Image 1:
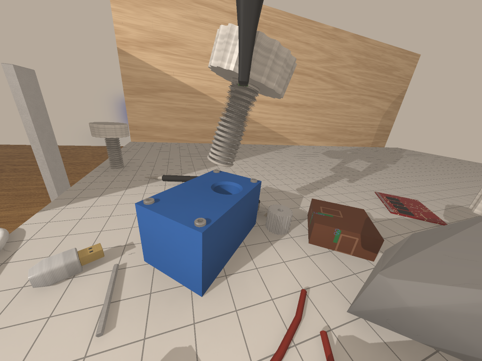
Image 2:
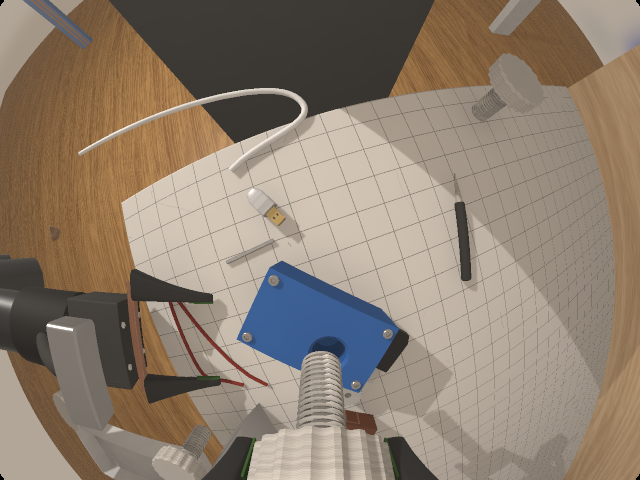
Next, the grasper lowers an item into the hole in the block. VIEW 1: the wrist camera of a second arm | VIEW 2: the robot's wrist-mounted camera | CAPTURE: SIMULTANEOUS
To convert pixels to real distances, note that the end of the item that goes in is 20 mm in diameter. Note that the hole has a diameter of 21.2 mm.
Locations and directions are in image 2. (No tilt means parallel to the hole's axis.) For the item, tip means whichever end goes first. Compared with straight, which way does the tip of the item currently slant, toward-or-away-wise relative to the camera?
Toward the camera

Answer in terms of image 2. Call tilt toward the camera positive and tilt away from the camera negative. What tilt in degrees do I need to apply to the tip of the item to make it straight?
-15.6°

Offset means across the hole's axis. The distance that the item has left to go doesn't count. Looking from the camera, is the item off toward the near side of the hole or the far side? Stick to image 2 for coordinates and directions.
Near side

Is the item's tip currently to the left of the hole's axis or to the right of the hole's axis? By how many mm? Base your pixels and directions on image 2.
4 mm left
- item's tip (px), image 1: (220, 161)
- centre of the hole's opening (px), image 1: (226, 187)
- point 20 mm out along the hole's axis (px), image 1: (228, 163)
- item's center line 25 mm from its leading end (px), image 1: (231, 127)
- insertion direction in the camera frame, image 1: [-0.08, 0.93, 0.37]
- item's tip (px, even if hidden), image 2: (321, 363)
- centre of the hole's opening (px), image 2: (328, 355)
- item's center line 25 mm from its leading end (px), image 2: (321, 401)
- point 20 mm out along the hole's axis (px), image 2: (330, 371)
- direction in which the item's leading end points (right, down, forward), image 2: [0.00, -0.27, 0.96]
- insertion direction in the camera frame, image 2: [0.00, 0.00, 1.00]
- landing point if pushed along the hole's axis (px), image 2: (321, 346)
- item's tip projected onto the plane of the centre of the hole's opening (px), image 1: (218, 189)
